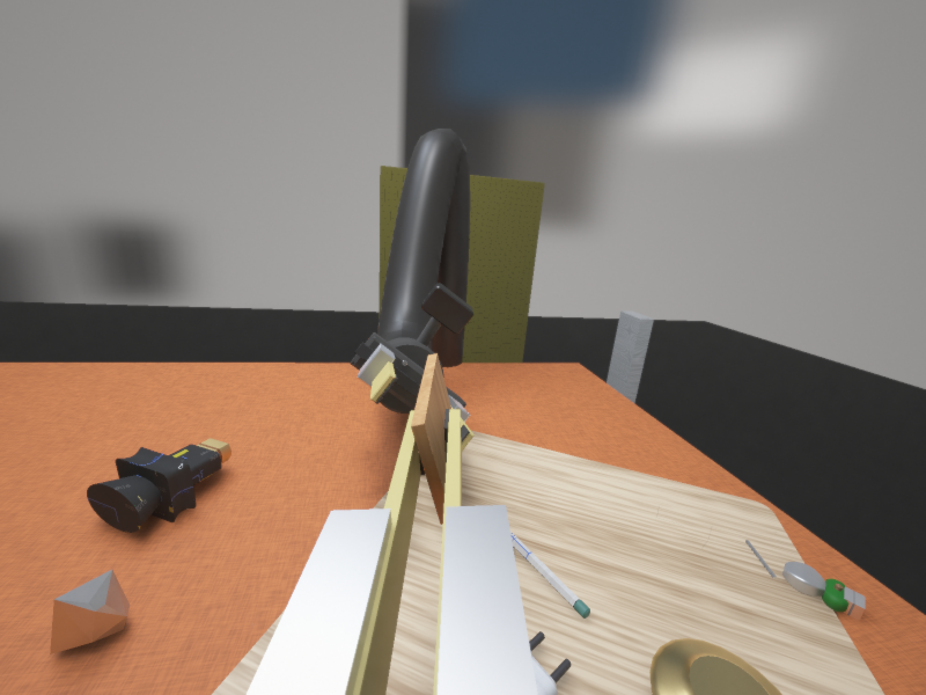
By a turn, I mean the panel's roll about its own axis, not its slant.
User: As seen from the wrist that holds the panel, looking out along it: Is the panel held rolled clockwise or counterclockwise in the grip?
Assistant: counterclockwise
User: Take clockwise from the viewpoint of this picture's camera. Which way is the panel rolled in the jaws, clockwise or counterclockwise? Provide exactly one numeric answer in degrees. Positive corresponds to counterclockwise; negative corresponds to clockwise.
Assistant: 11
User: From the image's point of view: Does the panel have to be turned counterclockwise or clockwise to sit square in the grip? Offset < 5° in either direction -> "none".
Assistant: clockwise
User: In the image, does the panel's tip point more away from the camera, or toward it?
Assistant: away
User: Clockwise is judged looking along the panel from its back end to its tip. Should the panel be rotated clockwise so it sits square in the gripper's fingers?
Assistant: yes
